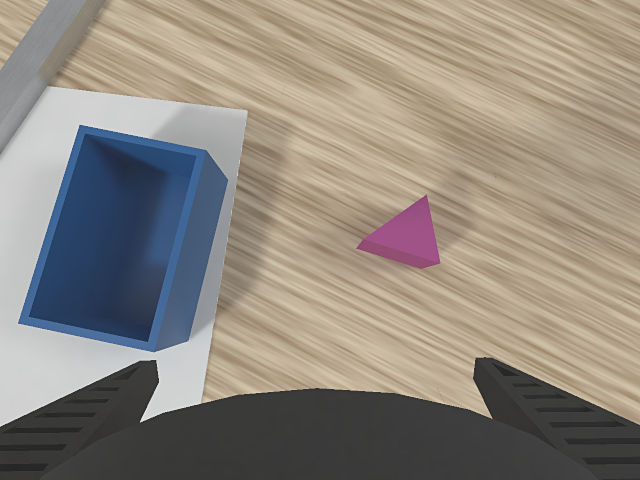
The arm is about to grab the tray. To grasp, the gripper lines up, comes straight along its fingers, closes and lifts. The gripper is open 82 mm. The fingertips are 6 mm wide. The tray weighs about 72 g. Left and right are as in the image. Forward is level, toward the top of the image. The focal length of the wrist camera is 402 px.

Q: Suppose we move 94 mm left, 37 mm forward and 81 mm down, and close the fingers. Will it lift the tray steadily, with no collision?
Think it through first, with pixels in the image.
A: Open fingertips: (28, 259) and (203, 258)
Their height above the table: 55 mm
Way in: clear.
Between the pads: nothing. They close 3 mm short of it.
Answer: No.

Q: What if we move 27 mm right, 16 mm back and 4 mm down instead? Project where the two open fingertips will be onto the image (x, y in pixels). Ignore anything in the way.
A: (262, 431) and (571, 428)

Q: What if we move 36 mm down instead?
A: (197, 352) and (433, 350)

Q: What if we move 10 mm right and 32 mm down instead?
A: (224, 354) and (467, 352)

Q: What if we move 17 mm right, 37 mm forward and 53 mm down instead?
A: (256, 251) and (459, 250)
